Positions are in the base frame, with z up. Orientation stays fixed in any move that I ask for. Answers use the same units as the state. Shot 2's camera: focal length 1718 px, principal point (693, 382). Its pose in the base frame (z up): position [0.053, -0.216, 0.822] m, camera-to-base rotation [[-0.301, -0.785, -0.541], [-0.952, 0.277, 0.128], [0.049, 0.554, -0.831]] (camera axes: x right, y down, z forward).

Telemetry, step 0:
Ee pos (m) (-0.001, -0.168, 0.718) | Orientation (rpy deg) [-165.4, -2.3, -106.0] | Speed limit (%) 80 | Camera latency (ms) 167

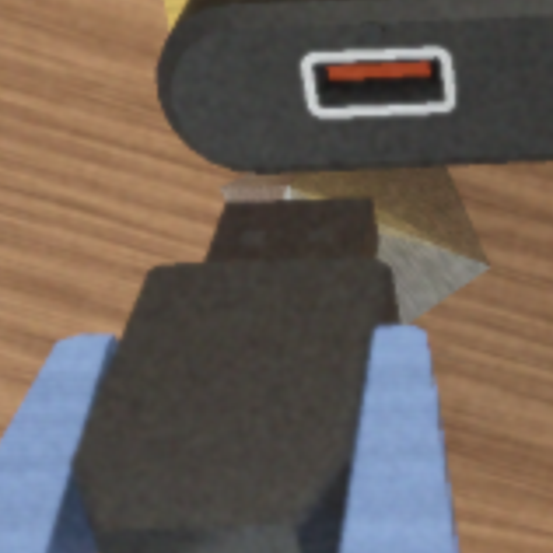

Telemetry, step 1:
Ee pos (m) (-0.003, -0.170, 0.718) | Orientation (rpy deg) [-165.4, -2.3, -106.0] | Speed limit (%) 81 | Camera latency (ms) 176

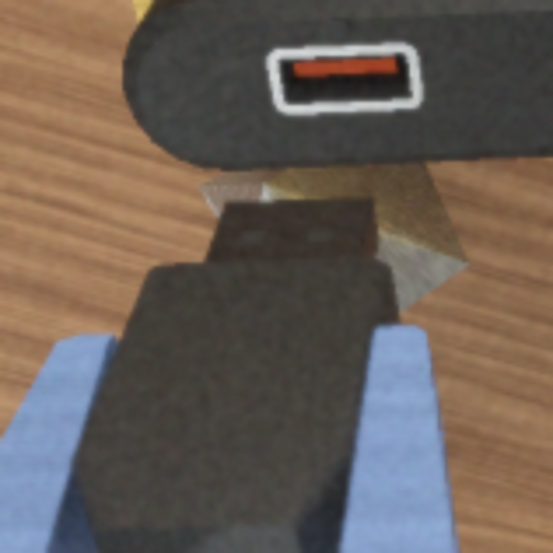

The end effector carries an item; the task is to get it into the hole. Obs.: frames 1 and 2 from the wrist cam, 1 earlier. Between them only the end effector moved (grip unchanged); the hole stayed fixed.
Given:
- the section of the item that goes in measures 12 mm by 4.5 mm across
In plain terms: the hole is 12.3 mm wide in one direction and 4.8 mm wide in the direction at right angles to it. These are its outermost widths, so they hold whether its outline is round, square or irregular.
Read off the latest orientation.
[-165.4, -2.3, -106.0]
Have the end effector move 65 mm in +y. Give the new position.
(-0.003, -0.105, 0.718)
